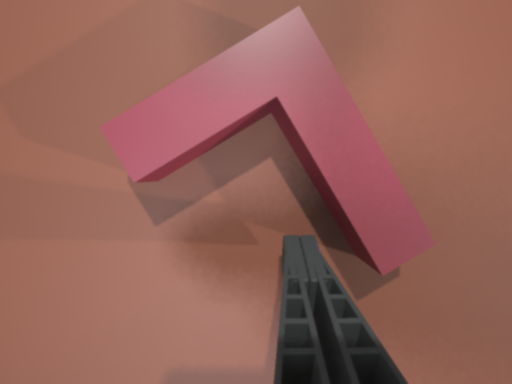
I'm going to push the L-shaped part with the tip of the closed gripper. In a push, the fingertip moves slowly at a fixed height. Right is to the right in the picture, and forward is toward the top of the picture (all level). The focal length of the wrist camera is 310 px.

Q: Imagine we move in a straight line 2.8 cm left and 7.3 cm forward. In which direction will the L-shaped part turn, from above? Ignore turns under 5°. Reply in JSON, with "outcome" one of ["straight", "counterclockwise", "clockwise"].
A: {"outcome": "clockwise"}

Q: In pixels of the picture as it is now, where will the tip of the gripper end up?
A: (227, 67)

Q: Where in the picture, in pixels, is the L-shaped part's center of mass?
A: (280, 137)
